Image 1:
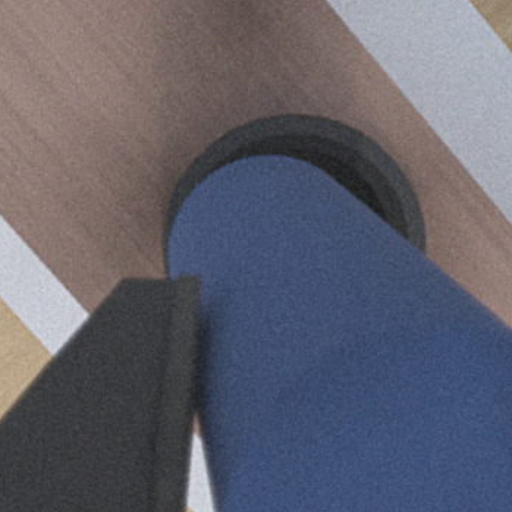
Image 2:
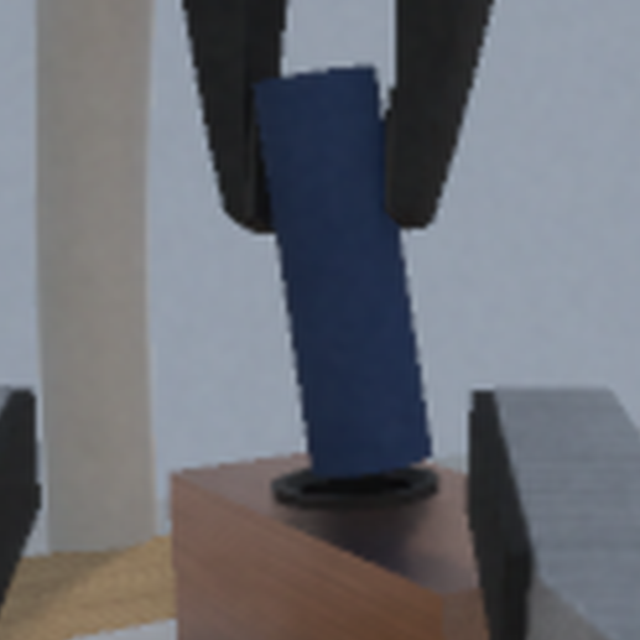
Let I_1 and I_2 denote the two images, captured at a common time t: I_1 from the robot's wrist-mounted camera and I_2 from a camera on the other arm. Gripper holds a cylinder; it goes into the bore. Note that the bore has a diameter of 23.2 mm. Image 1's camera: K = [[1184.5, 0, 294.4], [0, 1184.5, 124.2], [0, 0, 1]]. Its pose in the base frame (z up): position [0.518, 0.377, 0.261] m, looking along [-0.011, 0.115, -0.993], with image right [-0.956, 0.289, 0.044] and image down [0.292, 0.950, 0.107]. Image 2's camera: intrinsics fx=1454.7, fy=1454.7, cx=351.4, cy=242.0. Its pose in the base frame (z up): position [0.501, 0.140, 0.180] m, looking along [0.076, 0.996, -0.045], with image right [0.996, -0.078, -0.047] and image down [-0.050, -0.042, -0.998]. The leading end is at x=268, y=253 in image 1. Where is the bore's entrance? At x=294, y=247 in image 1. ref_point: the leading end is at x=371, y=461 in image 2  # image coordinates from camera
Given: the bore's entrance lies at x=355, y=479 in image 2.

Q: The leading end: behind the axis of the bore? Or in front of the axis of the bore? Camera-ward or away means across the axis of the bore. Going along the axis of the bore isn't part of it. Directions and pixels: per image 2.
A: In front

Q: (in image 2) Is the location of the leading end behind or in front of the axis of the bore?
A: In front

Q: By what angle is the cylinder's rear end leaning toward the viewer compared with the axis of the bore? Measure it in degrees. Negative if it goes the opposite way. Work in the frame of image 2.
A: -1
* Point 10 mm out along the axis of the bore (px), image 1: x=298, y=266
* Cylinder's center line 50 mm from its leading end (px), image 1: x=351, y=395
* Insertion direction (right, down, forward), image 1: [-0.04, -0.11, 0.99]
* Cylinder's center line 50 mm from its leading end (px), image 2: x=332, y=193
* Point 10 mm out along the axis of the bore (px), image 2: x=353, y=425
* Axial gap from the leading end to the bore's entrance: 3.2 mm
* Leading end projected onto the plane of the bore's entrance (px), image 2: x=372, y=479
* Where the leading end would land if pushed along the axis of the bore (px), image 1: x=267, y=247

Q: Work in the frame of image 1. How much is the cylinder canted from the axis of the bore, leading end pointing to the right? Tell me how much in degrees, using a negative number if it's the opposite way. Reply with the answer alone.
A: -6
